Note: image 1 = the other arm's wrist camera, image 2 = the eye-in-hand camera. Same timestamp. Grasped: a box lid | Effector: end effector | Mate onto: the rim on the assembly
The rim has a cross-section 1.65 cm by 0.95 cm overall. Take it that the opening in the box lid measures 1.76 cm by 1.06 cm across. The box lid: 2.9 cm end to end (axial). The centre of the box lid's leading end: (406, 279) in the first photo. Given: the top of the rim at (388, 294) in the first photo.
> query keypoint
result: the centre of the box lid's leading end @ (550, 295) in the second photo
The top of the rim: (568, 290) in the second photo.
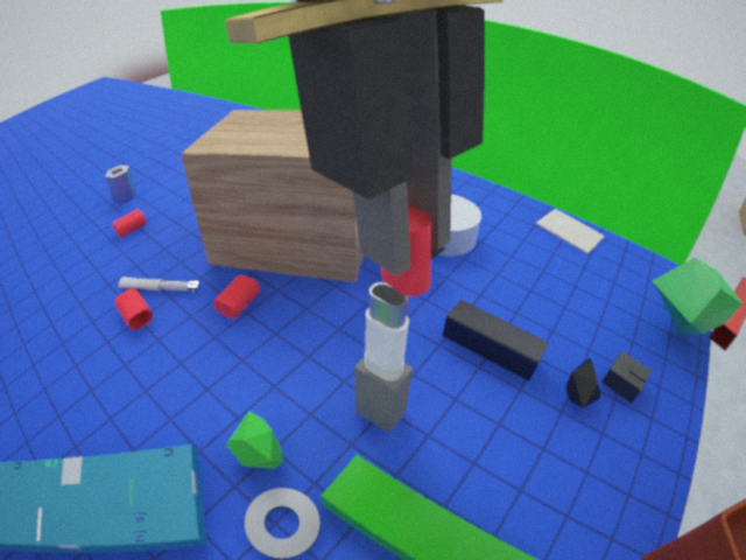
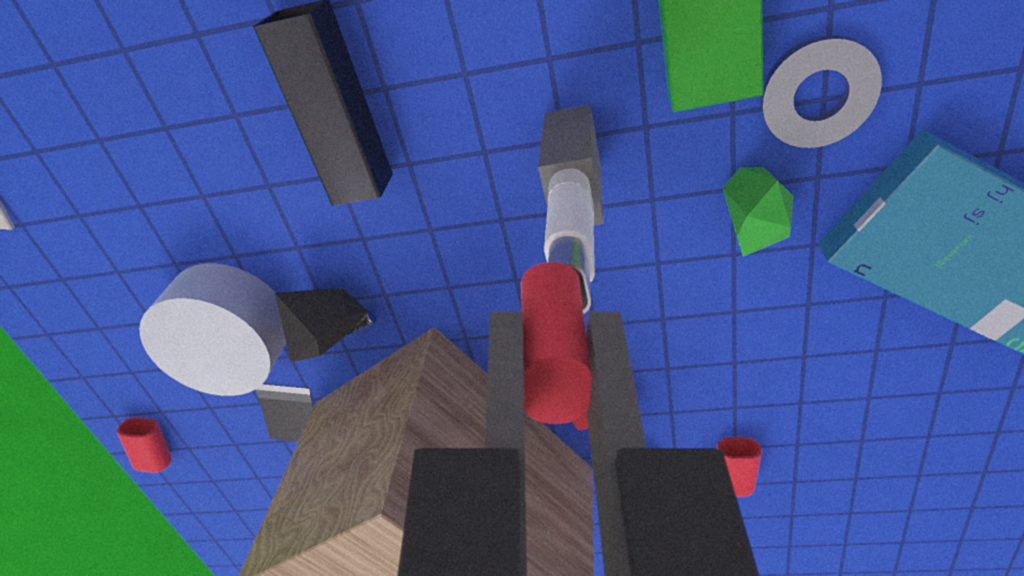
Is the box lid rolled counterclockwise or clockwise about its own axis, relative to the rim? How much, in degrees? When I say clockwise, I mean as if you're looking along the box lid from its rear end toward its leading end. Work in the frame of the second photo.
12.0° clockwise
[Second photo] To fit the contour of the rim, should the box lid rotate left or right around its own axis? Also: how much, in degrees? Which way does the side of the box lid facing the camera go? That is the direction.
12.0° left
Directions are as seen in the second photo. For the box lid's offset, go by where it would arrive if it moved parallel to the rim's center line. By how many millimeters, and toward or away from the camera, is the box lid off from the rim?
4.6 mm toward the camera.
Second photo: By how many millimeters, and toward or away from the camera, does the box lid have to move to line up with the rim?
4.6 mm away from the camera.
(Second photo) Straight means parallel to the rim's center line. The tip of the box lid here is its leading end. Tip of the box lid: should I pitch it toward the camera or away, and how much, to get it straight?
Away, 4.0°
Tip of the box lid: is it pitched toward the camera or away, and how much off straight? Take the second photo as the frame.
Toward, 4.0°
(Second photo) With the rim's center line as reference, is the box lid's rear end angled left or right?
Right
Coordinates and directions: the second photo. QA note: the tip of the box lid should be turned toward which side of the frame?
Right
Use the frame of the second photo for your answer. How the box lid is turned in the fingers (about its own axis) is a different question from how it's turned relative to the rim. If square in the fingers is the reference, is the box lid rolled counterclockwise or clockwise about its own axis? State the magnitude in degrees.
1.7° counterclockwise
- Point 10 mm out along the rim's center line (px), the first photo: (389, 275)
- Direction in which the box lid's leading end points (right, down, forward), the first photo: [0.09, 0.74, 0.67]
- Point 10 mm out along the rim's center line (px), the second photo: (568, 316)
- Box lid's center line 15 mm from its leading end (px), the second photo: (553, 341)
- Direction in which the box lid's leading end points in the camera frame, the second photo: [0.00, -0.65, 0.76]
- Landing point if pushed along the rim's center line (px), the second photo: (551, 275)
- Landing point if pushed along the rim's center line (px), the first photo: (404, 295)
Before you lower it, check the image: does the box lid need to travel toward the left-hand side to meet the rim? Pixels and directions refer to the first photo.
Yes
